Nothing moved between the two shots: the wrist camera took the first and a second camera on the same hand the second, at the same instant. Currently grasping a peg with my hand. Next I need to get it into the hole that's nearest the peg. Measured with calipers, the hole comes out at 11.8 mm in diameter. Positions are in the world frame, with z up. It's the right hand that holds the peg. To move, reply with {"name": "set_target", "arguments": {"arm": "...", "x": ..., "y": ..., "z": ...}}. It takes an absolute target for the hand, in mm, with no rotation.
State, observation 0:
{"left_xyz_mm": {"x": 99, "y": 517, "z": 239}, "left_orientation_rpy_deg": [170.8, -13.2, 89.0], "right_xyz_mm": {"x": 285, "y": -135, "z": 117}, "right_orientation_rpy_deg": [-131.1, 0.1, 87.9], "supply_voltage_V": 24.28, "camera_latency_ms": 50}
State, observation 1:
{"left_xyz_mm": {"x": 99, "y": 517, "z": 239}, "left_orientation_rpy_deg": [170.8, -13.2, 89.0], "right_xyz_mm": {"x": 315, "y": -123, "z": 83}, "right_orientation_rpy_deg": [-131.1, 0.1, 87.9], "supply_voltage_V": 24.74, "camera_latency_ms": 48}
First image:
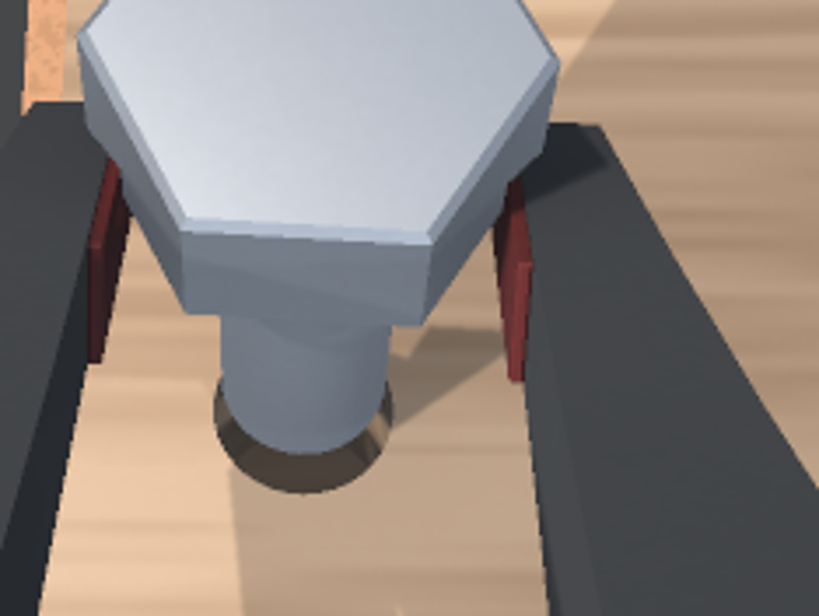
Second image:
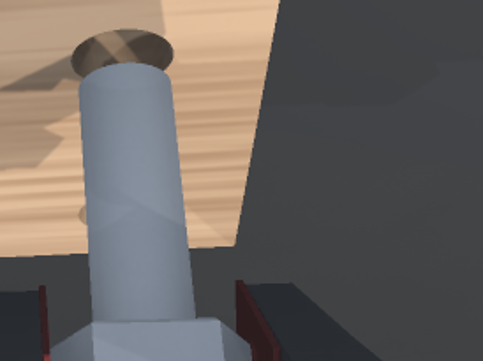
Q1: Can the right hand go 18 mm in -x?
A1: {"name": "set_target", "arguments": {"arm": "right", "x": 297, "y": -123, "z": 83}}
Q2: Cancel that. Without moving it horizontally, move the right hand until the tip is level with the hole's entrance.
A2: {"name": "set_target", "arguments": {"arm": "right", "x": 315, "y": -123, "z": 79}}
